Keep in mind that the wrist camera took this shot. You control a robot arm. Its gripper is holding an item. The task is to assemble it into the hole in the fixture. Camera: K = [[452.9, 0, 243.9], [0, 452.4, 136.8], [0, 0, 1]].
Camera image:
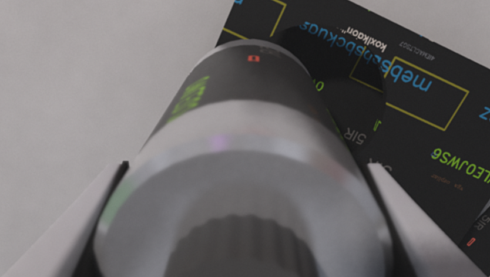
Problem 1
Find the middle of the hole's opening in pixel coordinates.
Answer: (309, 102)
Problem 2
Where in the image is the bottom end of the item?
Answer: (249, 105)
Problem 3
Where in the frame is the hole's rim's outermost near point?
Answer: (289, 27)
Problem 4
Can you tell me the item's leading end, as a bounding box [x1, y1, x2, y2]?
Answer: [187, 43, 311, 162]
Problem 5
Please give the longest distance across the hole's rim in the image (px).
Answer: 155 px
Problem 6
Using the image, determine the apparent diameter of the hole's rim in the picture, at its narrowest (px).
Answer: 146 px
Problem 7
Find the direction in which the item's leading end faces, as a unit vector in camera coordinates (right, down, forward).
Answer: [0.02, -0.35, 0.94]
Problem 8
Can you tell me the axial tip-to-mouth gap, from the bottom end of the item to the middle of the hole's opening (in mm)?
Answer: 2.6 mm
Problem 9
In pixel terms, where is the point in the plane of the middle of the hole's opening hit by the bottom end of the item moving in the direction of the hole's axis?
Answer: (249, 104)
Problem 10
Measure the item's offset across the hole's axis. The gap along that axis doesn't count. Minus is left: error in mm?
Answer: -23.7 mm
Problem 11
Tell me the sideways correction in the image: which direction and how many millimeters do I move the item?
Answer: Right, 23.7 mm
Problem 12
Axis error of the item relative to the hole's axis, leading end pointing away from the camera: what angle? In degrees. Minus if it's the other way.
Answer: -1
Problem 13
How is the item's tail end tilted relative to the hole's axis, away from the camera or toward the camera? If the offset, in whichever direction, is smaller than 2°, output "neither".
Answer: neither
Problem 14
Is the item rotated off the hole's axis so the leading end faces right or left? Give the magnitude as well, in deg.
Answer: Right, 2°
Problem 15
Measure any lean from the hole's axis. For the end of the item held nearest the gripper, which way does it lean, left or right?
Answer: left
